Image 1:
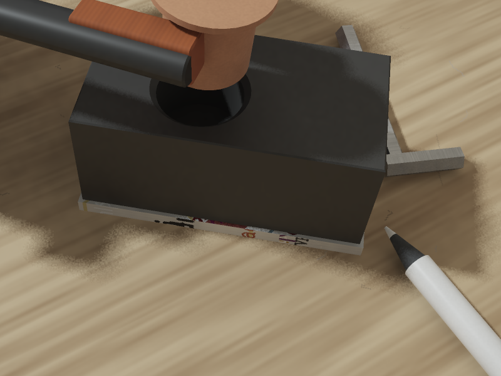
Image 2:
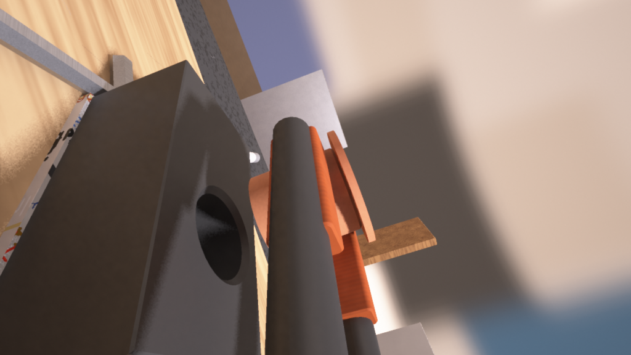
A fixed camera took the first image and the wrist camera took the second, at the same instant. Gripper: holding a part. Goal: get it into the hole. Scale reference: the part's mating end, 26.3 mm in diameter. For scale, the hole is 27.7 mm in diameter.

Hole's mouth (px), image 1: (200, 88)
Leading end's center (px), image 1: (205, 56)
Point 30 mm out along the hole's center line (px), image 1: (202, 13)
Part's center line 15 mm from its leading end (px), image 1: (209, 18)
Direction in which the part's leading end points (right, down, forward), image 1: [-0.13, 0.56, 0.82]
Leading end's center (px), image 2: (267, 216)
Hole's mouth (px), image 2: (226, 233)
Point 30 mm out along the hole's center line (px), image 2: (316, 203)
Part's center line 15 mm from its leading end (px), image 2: (312, 200)
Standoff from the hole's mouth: 14.0 mm
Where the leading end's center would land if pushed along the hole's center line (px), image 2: (226, 230)
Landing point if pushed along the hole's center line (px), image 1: (204, 89)
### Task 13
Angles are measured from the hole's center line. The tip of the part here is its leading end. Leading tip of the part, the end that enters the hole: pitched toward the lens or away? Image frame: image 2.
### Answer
Toward the lens
